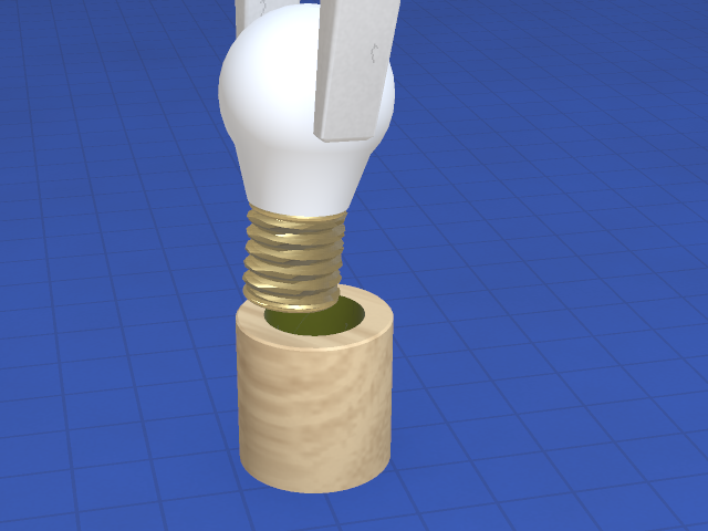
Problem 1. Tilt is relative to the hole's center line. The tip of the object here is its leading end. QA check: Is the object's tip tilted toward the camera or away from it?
The tip is tilted 4° toward the camera.

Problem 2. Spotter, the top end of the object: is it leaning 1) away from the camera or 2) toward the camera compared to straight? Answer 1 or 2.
1

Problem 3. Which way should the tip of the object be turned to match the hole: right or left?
Right

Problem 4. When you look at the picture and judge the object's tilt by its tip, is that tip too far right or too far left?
The tip is too far left.

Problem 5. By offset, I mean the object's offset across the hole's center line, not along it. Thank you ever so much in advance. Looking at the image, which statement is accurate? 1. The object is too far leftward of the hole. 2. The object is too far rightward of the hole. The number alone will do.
1

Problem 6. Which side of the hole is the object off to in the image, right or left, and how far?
Left, 4.1 mm

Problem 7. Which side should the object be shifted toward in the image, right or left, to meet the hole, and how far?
Right, 4.1 mm

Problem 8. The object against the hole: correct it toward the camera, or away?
away

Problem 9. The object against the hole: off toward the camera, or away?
toward the camera

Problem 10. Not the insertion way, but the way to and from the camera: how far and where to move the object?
4.6 mm farther from the camera
